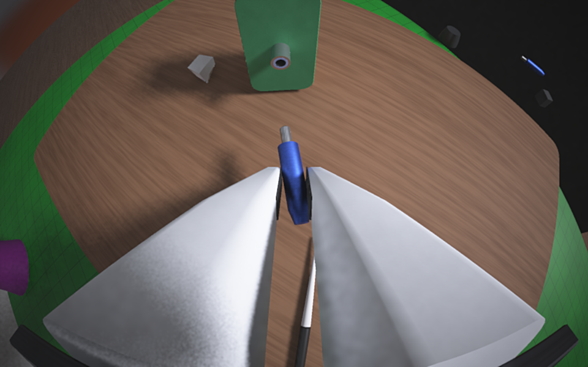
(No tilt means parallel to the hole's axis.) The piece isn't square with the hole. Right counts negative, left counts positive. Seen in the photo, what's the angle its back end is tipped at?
-7°
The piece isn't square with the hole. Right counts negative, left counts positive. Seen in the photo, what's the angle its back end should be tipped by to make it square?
7°
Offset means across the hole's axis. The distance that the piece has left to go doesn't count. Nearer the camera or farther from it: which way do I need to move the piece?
Nearer the camera.
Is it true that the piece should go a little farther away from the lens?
No
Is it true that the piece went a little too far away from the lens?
Yes
